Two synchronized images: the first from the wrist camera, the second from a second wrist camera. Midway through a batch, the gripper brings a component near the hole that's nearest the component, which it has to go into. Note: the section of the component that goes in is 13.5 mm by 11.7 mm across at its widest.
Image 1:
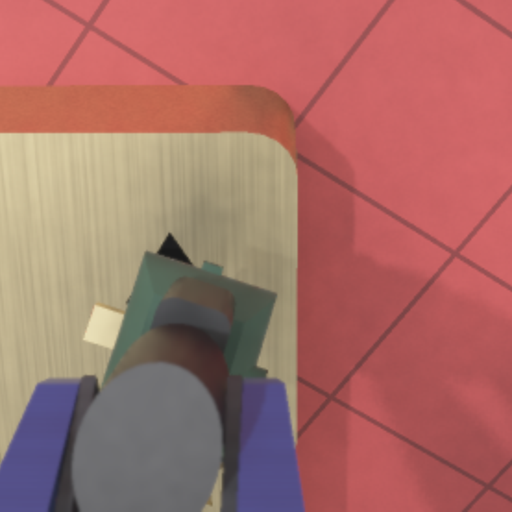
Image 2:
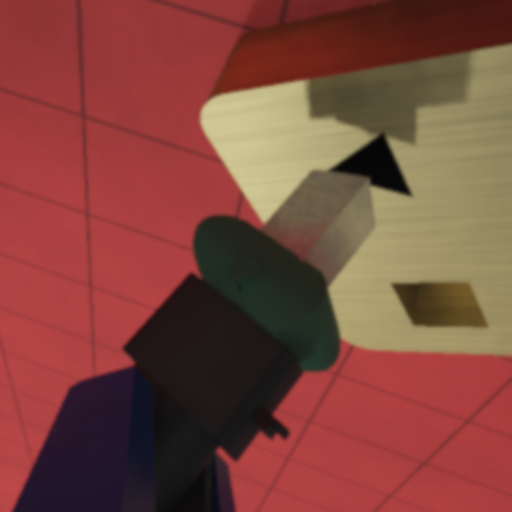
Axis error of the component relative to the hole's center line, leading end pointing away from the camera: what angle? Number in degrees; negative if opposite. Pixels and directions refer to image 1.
27.1

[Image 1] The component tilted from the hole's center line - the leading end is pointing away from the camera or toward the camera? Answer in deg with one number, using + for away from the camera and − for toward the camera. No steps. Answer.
27.1

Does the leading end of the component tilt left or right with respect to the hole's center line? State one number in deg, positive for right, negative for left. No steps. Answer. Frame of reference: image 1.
3.9

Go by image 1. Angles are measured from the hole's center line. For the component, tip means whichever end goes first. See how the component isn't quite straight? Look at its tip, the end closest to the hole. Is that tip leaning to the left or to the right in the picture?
Right

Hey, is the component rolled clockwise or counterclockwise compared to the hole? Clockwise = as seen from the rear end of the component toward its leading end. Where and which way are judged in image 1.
clockwise

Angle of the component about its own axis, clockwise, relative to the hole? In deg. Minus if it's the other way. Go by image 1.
17.6

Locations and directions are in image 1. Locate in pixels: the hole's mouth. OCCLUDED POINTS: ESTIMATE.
(171,280)

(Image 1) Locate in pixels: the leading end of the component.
(198,319)

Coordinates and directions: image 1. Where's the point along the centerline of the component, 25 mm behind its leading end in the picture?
(182,362)

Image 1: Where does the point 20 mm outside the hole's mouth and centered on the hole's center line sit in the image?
(155,369)

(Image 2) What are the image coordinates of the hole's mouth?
(372,168)

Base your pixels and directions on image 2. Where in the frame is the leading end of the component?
(352,190)

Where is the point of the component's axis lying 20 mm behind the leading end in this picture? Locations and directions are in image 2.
(270,289)

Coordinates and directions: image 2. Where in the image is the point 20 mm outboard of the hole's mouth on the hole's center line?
(352,268)

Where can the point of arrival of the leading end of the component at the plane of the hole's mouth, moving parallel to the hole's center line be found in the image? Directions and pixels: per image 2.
(362,146)

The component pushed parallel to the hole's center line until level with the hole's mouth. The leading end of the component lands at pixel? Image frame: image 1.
(203,280)

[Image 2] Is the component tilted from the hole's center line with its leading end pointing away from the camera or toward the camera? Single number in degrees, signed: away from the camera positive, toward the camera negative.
-13.0

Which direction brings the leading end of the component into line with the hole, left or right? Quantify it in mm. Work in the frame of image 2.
2.4 mm right

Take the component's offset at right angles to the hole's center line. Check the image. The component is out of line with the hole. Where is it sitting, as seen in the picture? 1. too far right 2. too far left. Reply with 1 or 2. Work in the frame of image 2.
2
